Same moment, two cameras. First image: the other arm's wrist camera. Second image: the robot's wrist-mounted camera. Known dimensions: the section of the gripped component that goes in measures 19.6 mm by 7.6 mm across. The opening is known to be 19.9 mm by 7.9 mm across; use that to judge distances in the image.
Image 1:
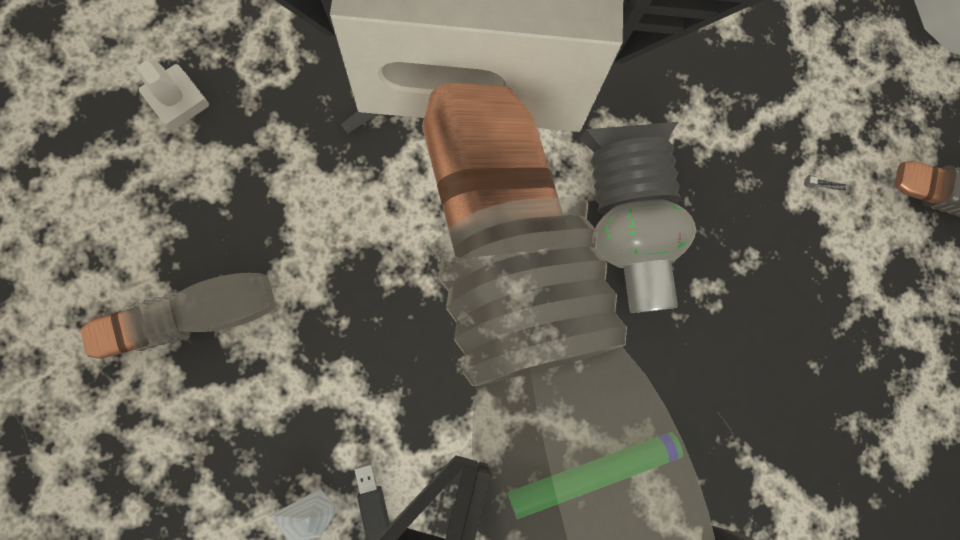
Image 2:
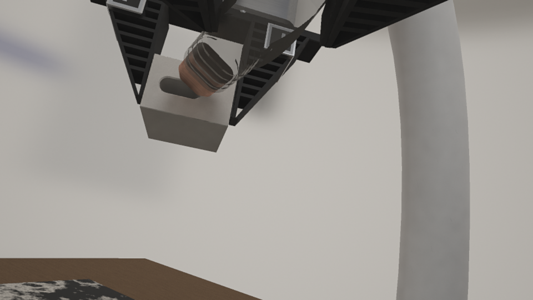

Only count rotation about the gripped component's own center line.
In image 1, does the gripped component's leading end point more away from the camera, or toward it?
Away
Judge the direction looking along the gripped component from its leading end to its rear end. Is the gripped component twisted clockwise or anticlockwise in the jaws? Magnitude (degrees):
Anticlockwise, 28.6°
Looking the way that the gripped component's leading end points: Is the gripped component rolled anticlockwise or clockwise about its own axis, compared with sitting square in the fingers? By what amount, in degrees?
Clockwise, 28.6°
